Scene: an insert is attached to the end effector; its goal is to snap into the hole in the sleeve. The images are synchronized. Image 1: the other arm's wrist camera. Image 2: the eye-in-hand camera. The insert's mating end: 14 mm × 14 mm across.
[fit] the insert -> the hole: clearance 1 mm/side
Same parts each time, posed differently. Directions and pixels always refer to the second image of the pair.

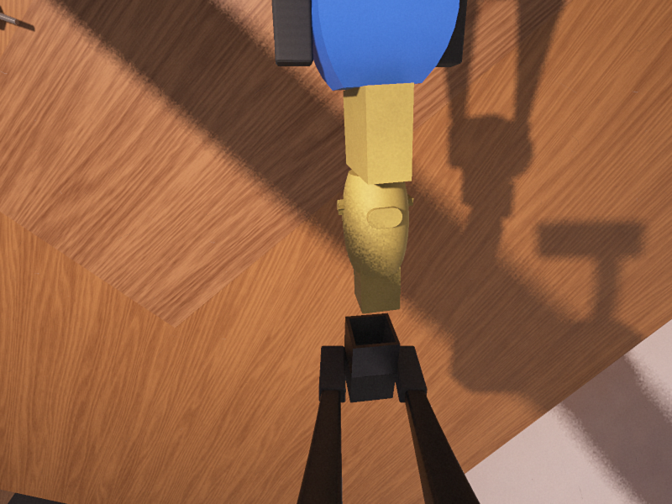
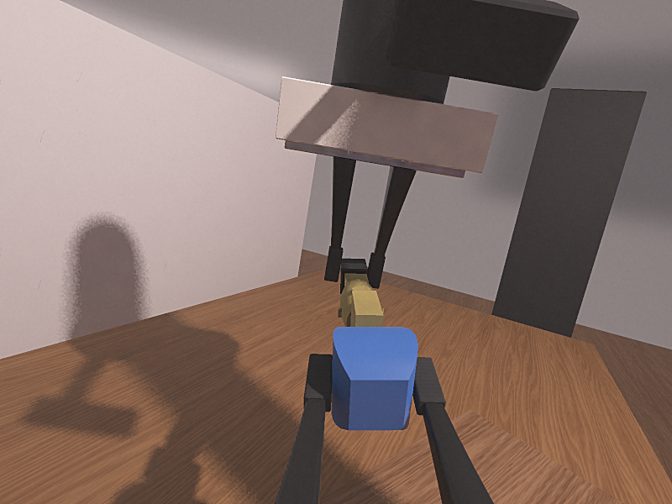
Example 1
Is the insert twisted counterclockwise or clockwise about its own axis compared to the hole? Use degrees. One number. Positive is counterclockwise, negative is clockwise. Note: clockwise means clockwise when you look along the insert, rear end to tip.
0.0
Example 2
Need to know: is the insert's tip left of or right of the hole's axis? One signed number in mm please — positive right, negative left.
0.8
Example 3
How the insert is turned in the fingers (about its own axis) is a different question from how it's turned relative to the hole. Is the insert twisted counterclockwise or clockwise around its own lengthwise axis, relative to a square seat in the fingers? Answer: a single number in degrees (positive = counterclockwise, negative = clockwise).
-0.2

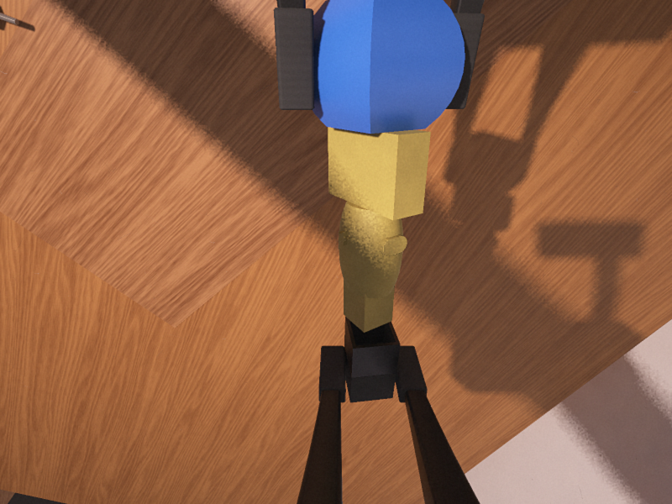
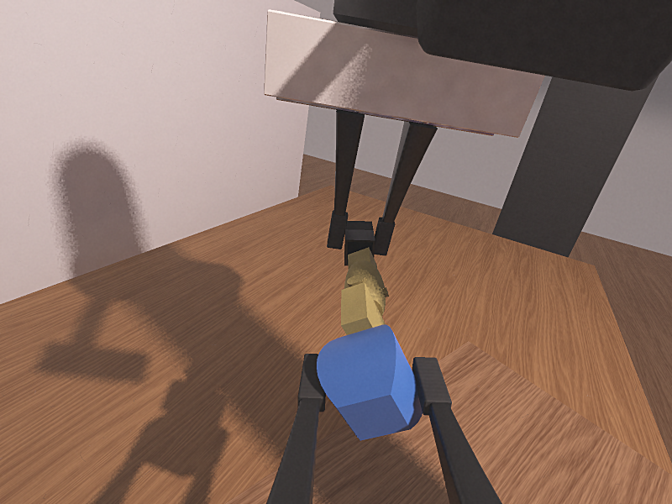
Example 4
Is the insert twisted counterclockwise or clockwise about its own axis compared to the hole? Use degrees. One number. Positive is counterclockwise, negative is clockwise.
24.7
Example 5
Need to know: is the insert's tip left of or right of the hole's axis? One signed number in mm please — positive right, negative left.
1.5
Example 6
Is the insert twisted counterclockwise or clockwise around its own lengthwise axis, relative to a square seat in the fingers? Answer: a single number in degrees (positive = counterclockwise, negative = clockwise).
24.7

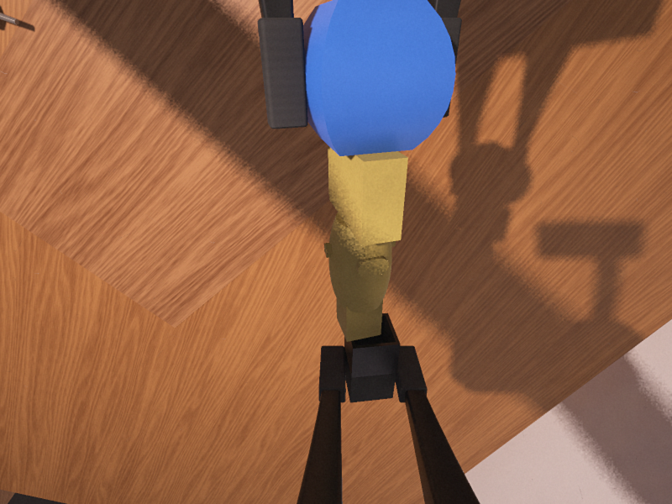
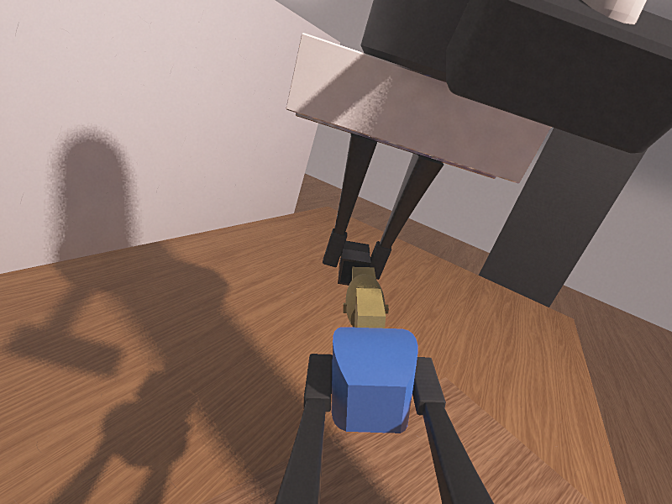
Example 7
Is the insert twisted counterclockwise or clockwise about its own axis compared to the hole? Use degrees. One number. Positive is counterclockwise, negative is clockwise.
7.7
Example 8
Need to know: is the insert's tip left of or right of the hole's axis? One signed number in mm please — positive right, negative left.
5.6
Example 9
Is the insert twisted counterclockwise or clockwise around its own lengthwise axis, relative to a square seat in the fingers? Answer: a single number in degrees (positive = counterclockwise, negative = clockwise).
0.0
